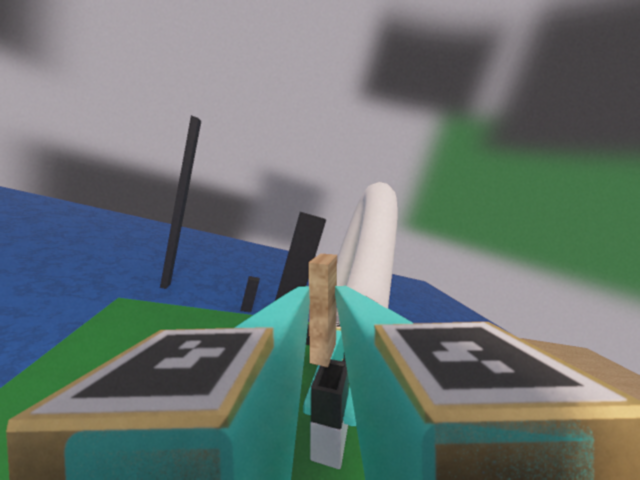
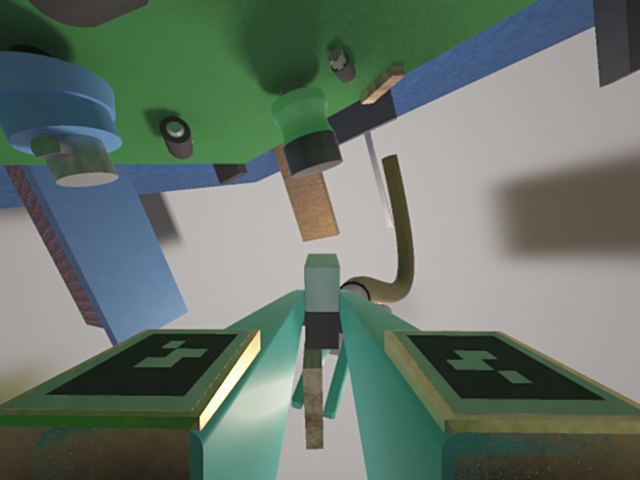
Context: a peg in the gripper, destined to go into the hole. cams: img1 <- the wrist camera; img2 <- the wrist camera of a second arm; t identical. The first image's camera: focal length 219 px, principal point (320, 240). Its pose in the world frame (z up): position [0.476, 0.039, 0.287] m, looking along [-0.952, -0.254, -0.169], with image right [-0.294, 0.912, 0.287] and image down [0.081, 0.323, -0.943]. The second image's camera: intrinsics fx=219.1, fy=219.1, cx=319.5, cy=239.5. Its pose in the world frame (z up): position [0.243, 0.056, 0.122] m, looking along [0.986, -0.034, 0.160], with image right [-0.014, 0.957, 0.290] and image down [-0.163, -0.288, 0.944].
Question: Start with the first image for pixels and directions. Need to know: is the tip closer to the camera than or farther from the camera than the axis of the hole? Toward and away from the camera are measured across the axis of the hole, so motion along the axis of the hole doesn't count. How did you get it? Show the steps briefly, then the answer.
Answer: Tip at (323, 352), hole at (331, 374)
Gap along the axis ≈ 11.0 mm
Pushed straight in, it lands at (323, 369)
Its miss has a component of 3.9 px farther from the camera
Scale that way ≈ 1.14 px/mm
Offset = 3.9 / 1.14 = 3.4 mm
=> farther
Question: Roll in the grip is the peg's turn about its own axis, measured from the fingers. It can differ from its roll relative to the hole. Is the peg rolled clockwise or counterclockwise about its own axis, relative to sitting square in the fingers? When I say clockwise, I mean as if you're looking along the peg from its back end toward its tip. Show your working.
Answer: Across its tip, its midline runs from (315, 351) to (332, 354)
Square in the fingers, that would run from (315, 352) to (332, 352)
So it's rolled about 17° clockwise
=> clockwise
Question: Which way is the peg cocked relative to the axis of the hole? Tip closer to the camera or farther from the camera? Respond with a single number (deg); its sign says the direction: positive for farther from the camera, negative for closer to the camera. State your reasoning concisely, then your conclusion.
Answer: If it were straight, the peg would be seen about 58° from end-on
It's seen about 52° from end-on
Its back end leans 58 - 52 = 6° closer to the camera, so its tip points farther from the camera
=> 6
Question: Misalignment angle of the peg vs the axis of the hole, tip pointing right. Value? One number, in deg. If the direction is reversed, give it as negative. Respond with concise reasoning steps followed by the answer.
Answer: Tip at (323, 352)
50 mm back along its center line: (324, 273)
If it were straight, that would be at (324, 271)
The difference has a component of 0.7 px left
At about 1.75 px/mm, that's 0.7 / 1.75 = 0.4 mm
Its back end leans asin(0.4 / 50) = 0° that way
=> 0
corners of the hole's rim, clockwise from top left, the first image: (326, 361), (343, 364), (336, 388), (317, 384)
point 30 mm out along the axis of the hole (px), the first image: (332, 325)
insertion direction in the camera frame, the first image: [-0.01, 1.00, 0.09]
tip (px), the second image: (312, 353)
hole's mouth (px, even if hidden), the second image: (322, 333)
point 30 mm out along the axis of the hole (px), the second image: (322, 380)
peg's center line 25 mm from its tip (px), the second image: (313, 388)
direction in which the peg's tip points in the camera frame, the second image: [-0.02, -0.96, -0.26]
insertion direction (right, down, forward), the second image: [0.00, -0.99, -0.16]
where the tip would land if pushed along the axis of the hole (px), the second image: (312, 335)
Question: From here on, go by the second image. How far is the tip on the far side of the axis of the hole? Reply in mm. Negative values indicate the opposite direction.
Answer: -2.1
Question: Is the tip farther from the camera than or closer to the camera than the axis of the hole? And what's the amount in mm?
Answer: 2.1 mm closer
